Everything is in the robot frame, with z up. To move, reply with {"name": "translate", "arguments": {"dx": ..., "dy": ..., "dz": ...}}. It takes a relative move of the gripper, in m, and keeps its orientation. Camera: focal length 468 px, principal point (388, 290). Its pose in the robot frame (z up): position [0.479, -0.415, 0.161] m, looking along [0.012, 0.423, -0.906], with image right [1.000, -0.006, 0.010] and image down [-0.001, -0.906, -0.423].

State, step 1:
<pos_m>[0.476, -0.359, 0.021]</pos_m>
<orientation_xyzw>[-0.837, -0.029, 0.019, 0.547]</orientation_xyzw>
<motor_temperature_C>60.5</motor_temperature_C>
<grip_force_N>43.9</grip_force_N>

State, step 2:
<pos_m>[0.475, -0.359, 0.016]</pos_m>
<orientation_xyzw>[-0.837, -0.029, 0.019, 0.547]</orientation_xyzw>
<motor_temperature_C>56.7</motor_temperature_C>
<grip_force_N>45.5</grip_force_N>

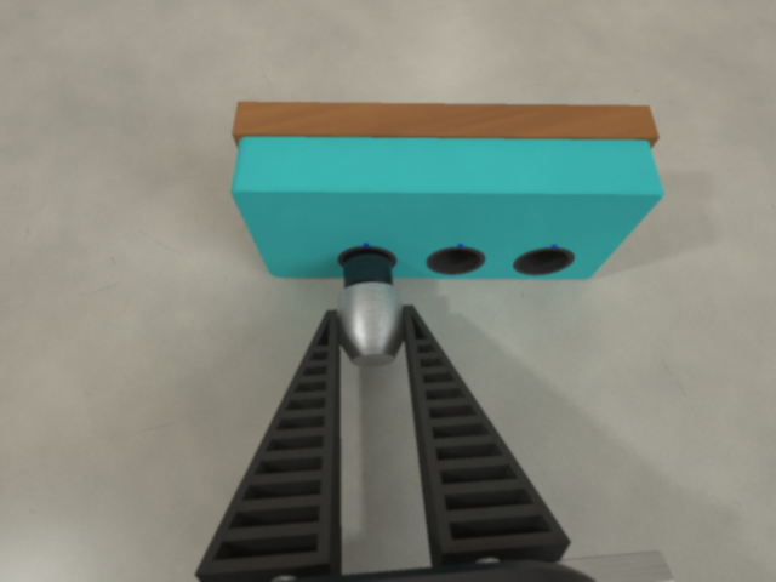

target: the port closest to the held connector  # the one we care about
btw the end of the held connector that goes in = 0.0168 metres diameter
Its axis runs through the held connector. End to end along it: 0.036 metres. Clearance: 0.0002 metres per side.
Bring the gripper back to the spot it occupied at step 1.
{"name": "translate", "arguments": {"dx": 0.001, "dy": 0.000, "dz": 0.005}}
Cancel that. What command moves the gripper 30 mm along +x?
{"name": "translate", "arguments": {"dx": 0.030, "dy": 0.000, "dz": 0.000}}
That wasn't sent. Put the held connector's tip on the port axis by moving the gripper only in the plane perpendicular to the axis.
{"name": "translate", "arguments": {"dx": 0.000, "dy": 0.000, "dz": -0.002}}
